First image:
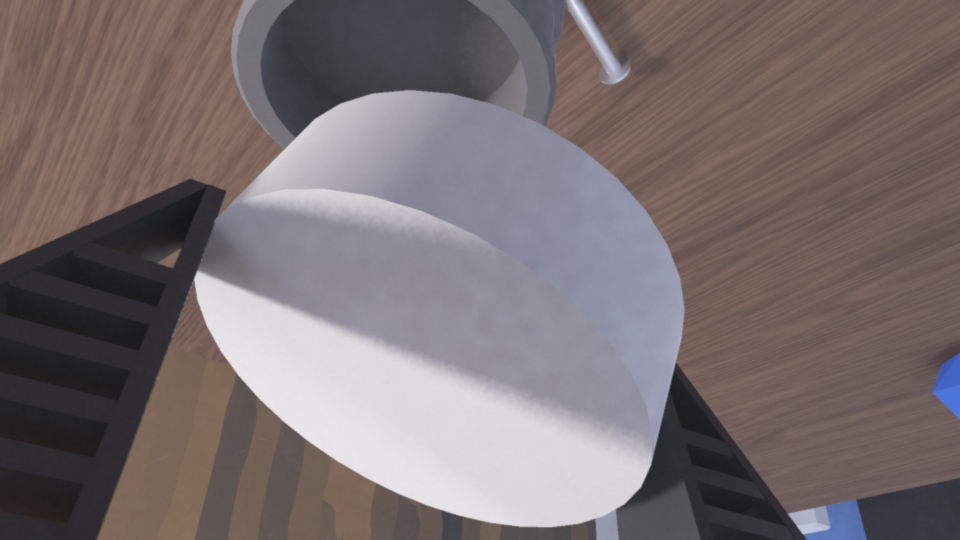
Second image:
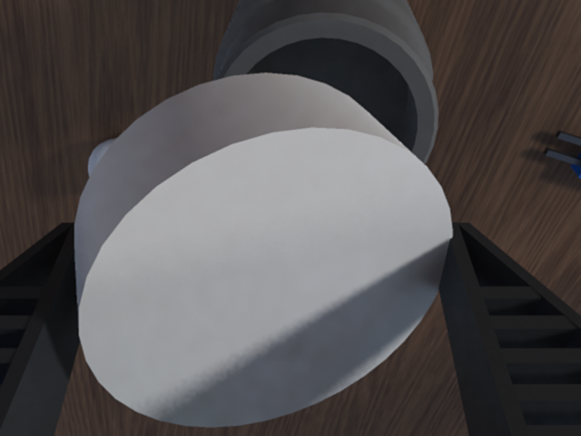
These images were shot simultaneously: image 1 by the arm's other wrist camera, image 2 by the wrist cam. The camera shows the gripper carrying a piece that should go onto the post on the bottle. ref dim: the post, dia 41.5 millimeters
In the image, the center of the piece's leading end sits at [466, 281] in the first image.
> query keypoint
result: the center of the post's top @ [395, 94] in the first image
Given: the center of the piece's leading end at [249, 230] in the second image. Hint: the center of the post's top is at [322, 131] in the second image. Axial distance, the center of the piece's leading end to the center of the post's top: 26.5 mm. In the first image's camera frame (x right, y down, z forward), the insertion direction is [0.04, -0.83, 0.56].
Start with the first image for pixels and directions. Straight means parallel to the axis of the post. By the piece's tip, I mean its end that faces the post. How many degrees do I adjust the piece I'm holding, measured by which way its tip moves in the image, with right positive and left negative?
-21°
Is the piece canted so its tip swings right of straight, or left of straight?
Right
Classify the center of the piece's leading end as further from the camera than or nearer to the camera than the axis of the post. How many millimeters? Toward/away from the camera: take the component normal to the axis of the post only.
1.7 mm further
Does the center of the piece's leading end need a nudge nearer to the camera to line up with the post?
Yes
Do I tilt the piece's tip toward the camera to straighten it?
Yes.
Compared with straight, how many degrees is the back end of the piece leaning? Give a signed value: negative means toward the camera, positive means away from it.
-8°
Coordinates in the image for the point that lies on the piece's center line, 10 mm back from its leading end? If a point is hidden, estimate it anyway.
[429, 347]
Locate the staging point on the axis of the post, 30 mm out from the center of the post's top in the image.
[366, 290]
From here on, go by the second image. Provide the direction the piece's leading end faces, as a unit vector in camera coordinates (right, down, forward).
[-0.34, -0.56, 0.76]
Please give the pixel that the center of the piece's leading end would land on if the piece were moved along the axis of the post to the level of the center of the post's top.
[264, 141]
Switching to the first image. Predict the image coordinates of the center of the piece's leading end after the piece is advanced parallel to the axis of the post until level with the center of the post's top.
[475, 113]
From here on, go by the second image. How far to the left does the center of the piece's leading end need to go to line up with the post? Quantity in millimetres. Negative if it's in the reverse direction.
-10.3
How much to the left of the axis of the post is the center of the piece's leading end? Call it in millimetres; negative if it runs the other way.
10.3
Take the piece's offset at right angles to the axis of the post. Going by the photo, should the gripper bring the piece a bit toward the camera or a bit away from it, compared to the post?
A bit toward the camera, 3.0 mm.
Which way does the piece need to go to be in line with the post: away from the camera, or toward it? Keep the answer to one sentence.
It needs to go toward the camera.
